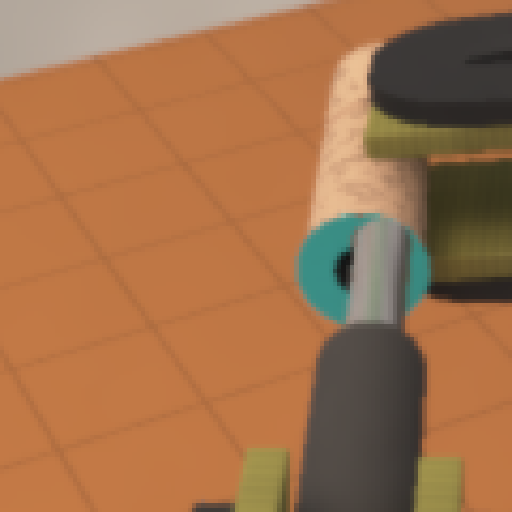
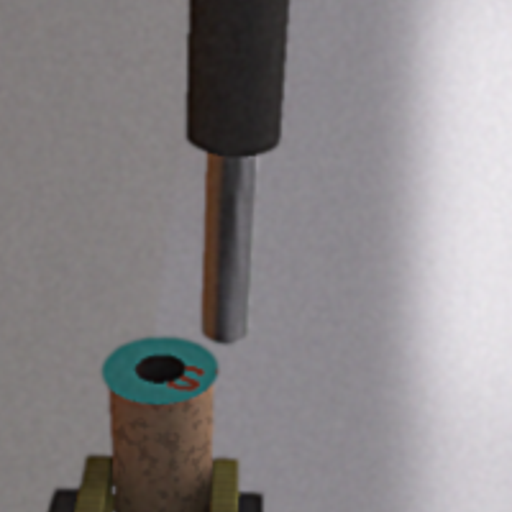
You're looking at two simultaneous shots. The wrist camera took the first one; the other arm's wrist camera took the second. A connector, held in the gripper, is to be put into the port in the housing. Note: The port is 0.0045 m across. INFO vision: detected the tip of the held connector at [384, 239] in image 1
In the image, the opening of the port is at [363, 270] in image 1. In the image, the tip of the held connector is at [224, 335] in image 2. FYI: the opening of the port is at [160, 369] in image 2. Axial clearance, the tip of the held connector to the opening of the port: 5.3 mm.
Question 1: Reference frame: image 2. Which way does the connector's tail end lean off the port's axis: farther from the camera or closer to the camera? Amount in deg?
0°
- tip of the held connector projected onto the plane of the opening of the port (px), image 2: [223, 387]
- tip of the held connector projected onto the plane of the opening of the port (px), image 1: [387, 204]
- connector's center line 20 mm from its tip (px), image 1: [369, 385]
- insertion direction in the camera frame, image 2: [-0.03, 0.85, 0.53]
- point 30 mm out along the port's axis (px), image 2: [152, 36]

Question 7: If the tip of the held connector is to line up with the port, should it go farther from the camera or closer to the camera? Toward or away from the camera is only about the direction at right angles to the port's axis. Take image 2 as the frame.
farther

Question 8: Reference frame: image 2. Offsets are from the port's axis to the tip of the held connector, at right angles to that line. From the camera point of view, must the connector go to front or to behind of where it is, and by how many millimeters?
To behind, 2.9 mm
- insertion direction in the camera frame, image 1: [-0.02, -0.46, 0.89]

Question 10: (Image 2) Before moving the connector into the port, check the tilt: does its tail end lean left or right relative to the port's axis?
right

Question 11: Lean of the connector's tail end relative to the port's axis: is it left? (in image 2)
no
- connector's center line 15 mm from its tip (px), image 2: [231, 172]

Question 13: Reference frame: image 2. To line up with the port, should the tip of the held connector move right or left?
left

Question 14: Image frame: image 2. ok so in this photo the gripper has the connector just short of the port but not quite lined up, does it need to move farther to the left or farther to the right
farther to the left

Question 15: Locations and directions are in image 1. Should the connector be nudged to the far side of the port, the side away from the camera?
Yes

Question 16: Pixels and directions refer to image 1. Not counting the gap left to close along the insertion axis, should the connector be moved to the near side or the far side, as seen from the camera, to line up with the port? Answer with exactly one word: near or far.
far
